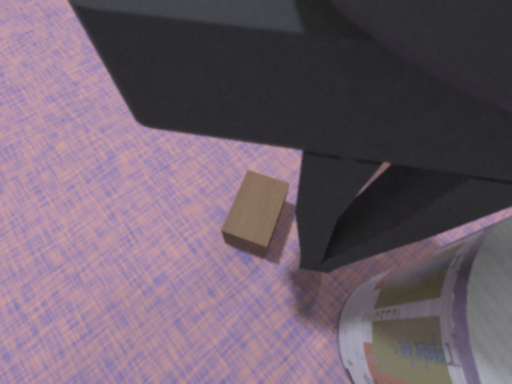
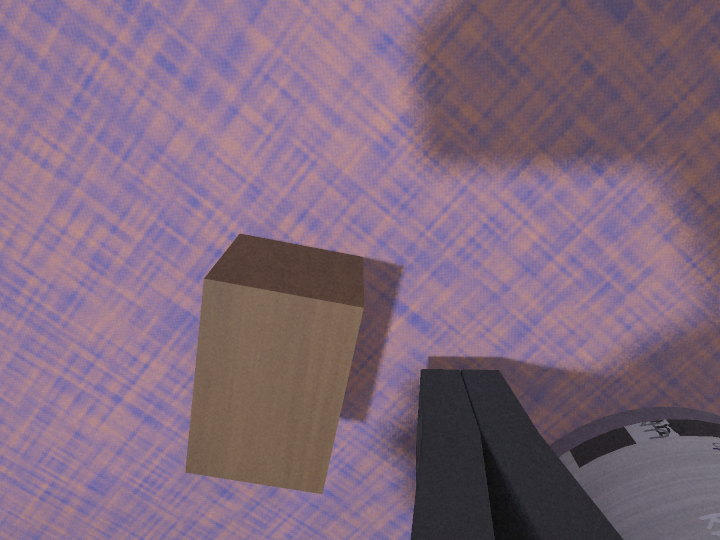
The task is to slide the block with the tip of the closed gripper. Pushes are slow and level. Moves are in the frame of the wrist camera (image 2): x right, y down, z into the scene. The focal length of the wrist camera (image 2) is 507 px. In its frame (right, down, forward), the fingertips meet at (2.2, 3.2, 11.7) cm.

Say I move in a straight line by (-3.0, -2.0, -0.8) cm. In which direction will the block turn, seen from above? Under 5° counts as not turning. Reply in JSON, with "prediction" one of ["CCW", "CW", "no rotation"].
{"prediction": "CCW"}

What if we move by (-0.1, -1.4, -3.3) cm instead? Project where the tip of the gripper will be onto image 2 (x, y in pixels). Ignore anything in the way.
(490, 377)

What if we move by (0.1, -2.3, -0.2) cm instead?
(461, 310)

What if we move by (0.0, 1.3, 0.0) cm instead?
(456, 465)
